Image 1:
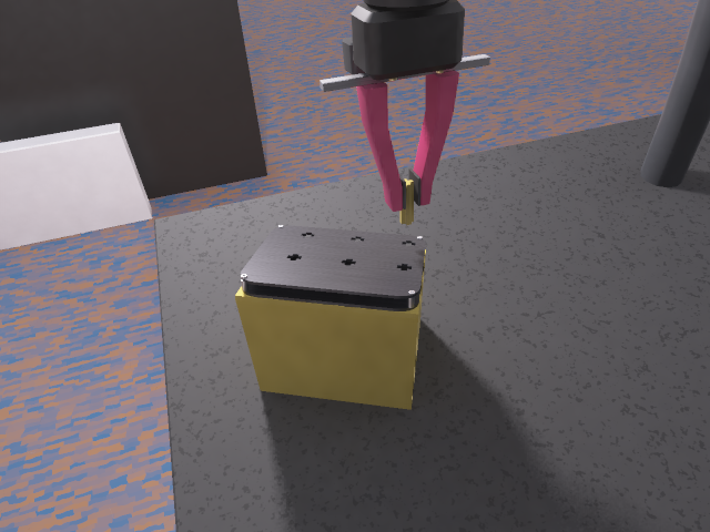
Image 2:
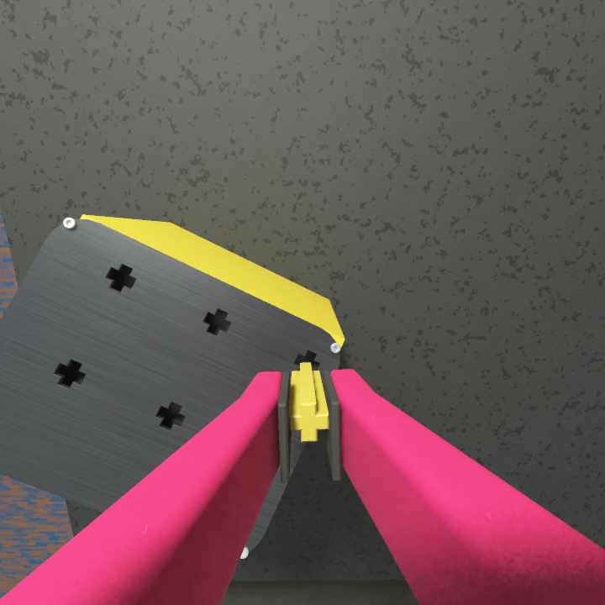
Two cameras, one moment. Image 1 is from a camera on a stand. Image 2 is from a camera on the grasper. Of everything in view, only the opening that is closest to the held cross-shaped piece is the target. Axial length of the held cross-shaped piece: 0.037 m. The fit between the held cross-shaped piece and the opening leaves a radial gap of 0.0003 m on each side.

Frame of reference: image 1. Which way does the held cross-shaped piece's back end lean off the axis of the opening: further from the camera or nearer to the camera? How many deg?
9 deg nearer

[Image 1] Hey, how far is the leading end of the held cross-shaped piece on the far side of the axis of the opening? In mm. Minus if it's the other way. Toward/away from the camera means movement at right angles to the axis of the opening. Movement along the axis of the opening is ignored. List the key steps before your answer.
Image 1: tip at (406, 222), opening at (408, 243)
Image 2: tip at (305, 375), opening at (307, 363)
Let g be the gap along the axis, d the offset away from image 1's camera, and s the offset to the right in image 1
s ≈ -2.9 mm
In image 1 it looks 17.6 mm out along the axis: 0.91 g + 0.42 d = 17.6
In image 2 it looks -3.5 mm across the axis (right is positive): 0.89 d + 0.45 s = -3.5
Solving: g = 20.5 mm, d = -2.5 mm
Final answer: -2.5

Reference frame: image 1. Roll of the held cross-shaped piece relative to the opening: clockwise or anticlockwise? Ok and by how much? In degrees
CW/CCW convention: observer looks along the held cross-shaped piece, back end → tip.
27 deg anticlockwise

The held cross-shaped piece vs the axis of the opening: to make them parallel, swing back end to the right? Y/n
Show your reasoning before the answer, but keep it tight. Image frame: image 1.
Tip at (406, 222)
30 mm back along its center line: (406, 190)
If it were straight, that would be at (408, 187)
The difference has a component of 2.1 px to the left
At about 1.25 px/mm, that's 2.1 / 1.25 = 1.7 mm
Its back end leans asin(1.7 / 30) = 3° that way, so its tip points to the right
Final answer: Yes

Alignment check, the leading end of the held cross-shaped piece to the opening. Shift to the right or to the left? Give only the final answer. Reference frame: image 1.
Right

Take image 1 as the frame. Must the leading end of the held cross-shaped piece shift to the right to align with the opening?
Yes
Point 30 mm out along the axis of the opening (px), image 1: (411, 210)
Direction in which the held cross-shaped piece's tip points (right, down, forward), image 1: [0.06, 0.80, 0.59]
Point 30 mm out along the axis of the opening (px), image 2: (319, 377)
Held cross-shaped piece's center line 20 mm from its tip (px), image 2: (307, 396)
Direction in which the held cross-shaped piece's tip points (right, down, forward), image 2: [-0.01, -0.09, 1.00]
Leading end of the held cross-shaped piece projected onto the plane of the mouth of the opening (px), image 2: (299, 366)
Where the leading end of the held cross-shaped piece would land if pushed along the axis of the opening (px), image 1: (405, 244)

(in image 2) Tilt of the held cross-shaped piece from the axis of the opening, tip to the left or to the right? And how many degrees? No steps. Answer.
6 deg right
